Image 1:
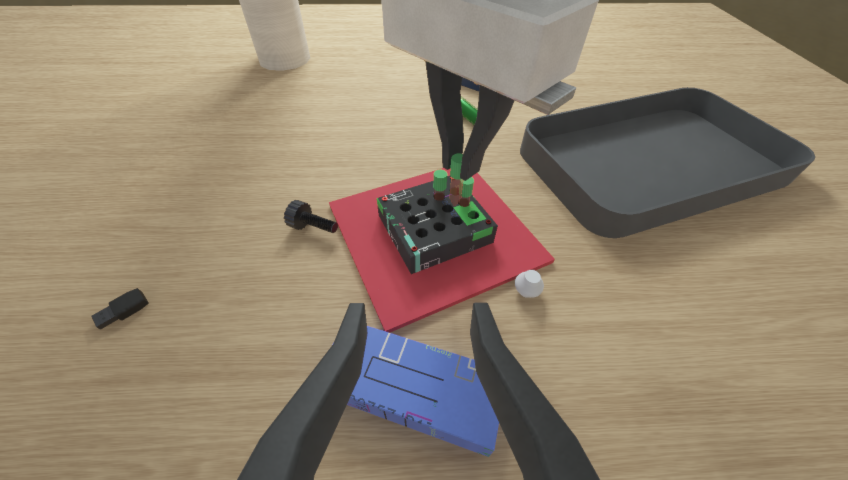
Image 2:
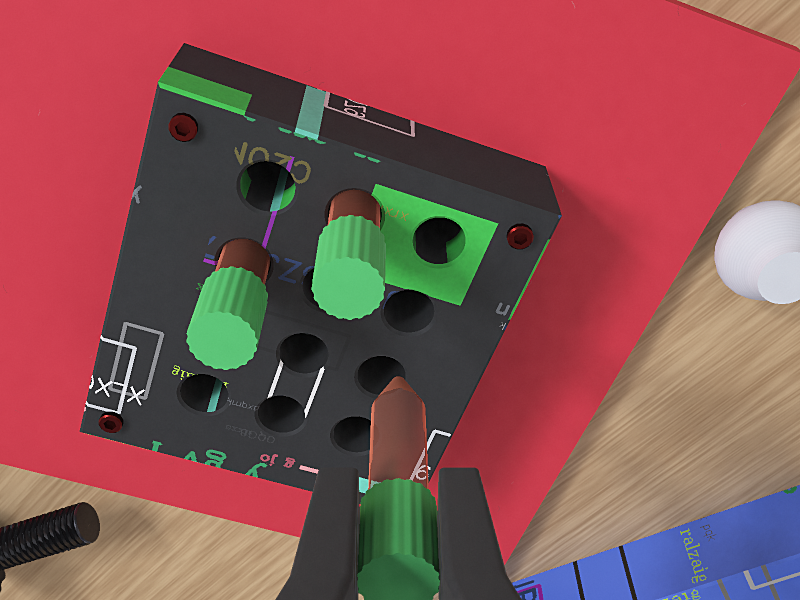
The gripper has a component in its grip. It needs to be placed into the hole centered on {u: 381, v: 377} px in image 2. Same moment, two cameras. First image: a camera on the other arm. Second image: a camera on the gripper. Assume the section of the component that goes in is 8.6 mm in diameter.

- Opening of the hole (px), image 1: (439, 226)
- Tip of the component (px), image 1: (454, 205)
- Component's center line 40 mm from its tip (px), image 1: (459, 161)
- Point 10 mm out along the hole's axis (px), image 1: (440, 217)
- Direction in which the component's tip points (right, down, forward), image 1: [-0.01, 0.65, 0.76]
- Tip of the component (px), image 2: (398, 381)
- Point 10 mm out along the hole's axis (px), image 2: (380, 410)
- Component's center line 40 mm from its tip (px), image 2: (398, 567)
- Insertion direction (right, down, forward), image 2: [-0.01, -0.53, 0.85]
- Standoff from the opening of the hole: 17.0 mm
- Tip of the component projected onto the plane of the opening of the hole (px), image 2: (398, 325)
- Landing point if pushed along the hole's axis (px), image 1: (452, 220)

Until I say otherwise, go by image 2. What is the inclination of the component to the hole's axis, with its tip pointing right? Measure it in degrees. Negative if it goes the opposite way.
0.0

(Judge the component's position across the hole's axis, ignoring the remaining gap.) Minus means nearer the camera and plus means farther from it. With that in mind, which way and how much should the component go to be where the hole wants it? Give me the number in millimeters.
+11.8 mm

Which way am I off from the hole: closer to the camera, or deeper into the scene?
Closer to the camera.

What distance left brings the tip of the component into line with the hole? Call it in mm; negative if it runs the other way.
3.0

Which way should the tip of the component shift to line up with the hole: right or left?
Left

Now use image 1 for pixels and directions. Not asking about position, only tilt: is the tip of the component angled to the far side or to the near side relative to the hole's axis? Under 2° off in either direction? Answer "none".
none
